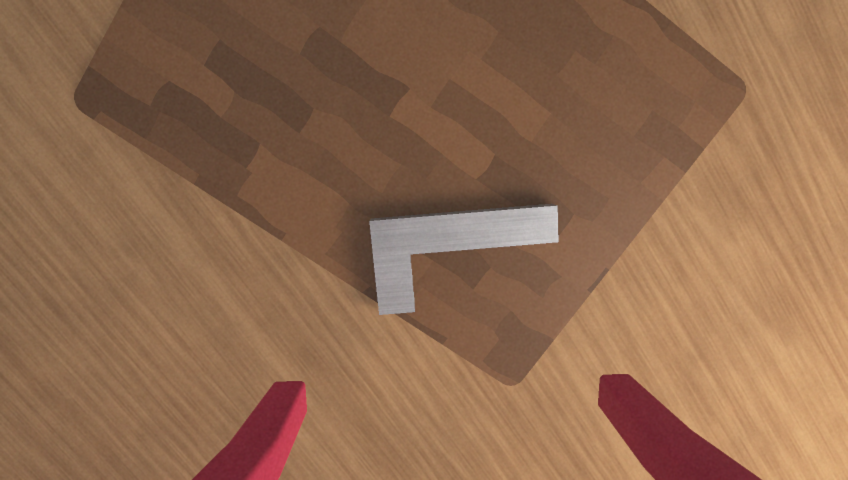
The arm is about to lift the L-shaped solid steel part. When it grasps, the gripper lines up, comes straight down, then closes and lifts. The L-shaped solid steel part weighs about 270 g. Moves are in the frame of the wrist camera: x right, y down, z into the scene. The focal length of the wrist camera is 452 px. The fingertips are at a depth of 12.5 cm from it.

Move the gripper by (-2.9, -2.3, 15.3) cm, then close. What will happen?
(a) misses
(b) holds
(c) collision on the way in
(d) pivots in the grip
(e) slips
b

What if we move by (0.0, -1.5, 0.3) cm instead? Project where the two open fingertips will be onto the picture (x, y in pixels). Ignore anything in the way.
(309, 340) and (594, 334)

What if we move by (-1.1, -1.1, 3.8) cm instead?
(302, 330) and (526, 326)

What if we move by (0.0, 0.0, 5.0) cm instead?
(339, 352) and (549, 348)

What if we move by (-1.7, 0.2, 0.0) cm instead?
(244, 404) and (537, 397)

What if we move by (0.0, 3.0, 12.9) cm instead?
(366, 371) and (510, 368)

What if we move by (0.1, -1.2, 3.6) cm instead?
(336, 327) and (564, 323)

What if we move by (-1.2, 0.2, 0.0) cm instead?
(263, 405) and (556, 398)

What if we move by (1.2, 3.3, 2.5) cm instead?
(363, 469) and (606, 463)
